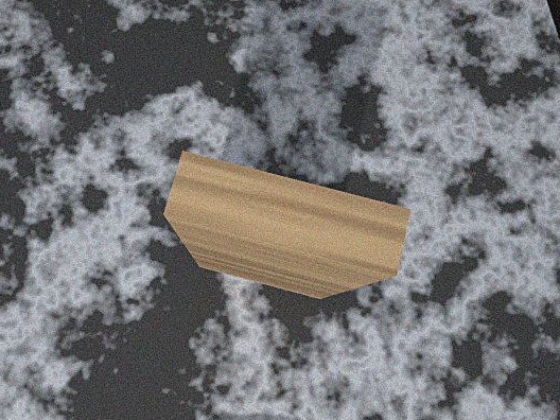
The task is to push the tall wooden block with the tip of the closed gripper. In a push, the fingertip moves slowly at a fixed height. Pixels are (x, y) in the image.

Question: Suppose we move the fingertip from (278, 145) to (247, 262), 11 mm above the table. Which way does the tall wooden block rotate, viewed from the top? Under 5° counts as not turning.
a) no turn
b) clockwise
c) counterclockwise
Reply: c
